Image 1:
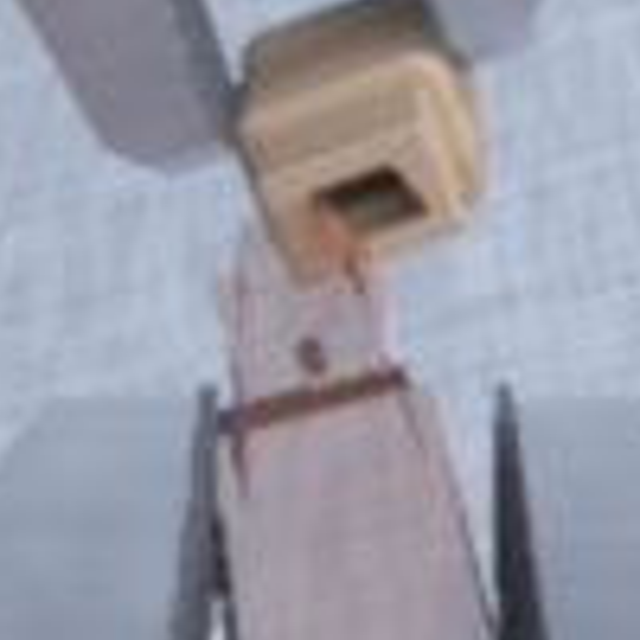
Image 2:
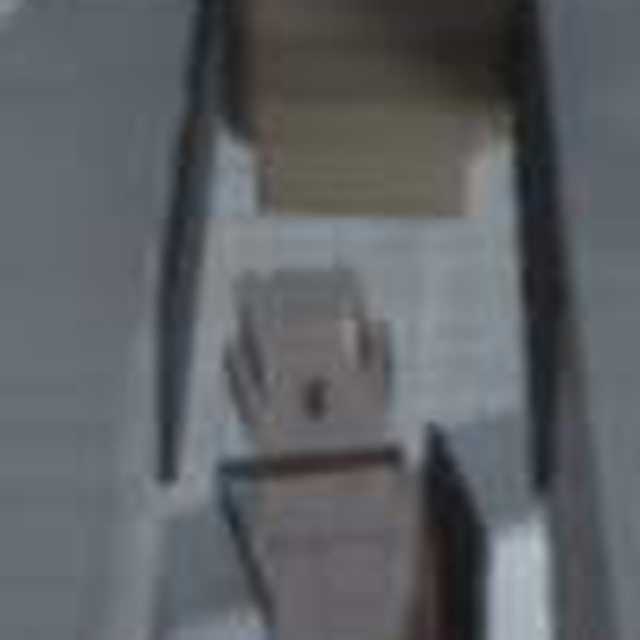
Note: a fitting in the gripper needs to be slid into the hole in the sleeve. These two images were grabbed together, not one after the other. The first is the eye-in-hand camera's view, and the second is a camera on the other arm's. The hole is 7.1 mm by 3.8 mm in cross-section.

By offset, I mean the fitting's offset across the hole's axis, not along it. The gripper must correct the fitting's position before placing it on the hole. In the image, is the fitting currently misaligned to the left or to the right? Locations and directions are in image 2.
To the left

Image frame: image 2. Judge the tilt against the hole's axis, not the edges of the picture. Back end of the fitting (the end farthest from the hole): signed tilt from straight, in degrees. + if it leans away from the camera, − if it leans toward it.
4°

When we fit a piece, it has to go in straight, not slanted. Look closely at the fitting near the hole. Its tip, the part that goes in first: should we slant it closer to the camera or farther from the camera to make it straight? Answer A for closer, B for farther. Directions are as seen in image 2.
B

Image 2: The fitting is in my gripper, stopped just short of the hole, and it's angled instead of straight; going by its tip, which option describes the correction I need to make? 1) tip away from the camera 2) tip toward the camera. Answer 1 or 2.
1

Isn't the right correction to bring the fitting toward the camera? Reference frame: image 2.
No

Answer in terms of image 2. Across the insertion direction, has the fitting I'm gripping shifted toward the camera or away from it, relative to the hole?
It has shifted toward the camera.

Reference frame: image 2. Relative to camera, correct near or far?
Far

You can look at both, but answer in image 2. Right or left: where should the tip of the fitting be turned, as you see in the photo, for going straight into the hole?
right

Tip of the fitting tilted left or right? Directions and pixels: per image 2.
Left
